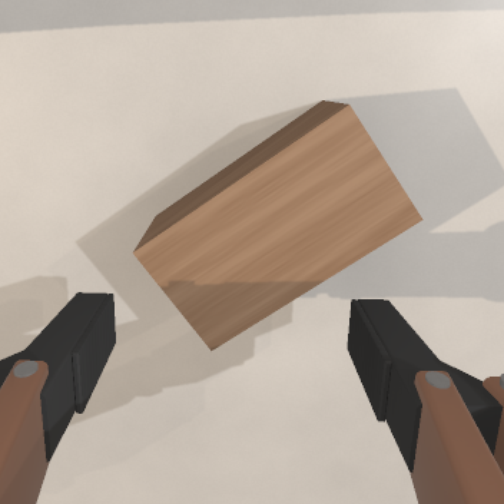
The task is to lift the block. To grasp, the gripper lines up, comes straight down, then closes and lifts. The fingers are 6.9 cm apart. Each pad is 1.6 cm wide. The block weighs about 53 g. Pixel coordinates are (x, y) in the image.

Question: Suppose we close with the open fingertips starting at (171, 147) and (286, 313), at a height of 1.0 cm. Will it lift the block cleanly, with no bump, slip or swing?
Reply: Yes
